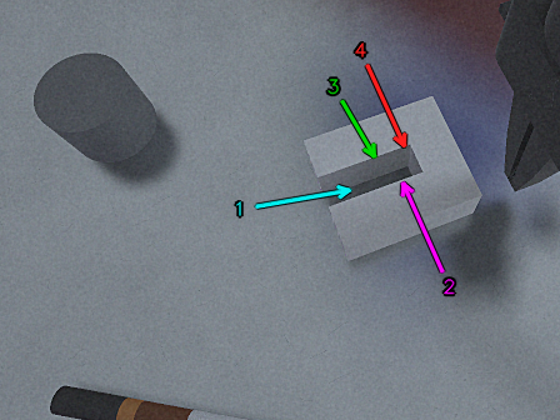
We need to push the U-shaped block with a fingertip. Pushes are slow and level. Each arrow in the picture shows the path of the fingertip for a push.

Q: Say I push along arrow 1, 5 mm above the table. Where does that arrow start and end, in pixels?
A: From [257, 206] to [349, 190]

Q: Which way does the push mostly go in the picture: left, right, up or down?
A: right

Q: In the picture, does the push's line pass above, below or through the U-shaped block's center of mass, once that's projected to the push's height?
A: Through it

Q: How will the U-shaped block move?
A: It slides along with almost no turn.
